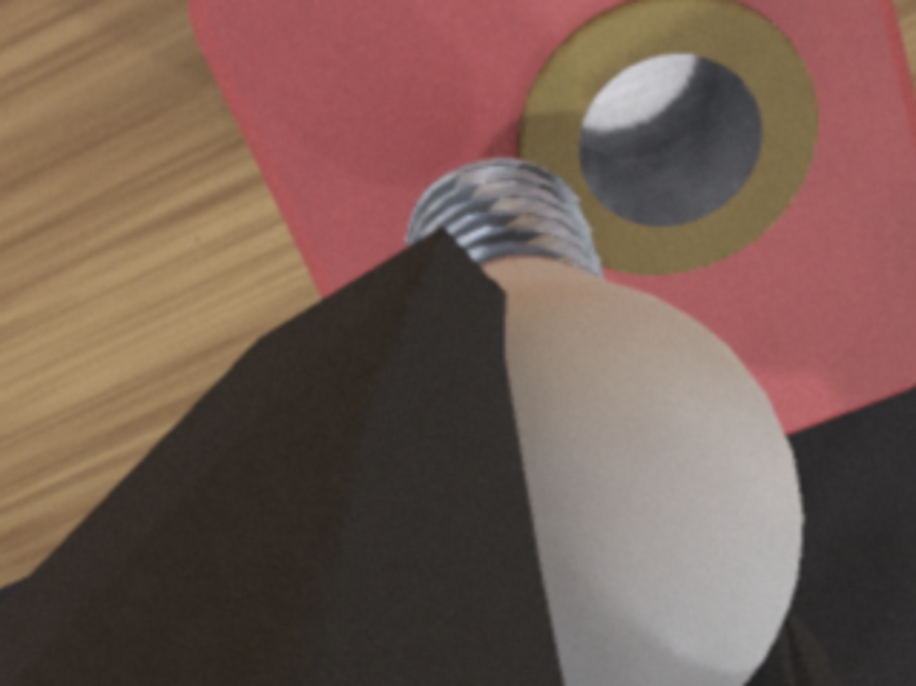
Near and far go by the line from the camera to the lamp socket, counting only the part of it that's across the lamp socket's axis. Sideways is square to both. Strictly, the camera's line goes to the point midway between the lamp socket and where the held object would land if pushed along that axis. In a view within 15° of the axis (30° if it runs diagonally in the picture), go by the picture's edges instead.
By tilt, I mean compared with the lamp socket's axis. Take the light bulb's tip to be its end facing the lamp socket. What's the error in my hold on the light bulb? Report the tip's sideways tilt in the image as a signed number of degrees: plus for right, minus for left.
2.6°
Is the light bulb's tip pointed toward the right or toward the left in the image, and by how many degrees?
Toward the right, 2.6°
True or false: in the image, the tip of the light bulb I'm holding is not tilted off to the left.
True
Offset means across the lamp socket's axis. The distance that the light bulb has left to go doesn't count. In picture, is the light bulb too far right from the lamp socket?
No
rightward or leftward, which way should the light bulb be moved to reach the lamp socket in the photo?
rightward
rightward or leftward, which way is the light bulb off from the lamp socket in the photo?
leftward
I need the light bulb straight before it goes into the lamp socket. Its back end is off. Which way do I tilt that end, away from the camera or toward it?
Toward the camera.
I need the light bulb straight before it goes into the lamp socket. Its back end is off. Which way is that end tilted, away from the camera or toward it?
Away from the camera.
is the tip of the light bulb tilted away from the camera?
no
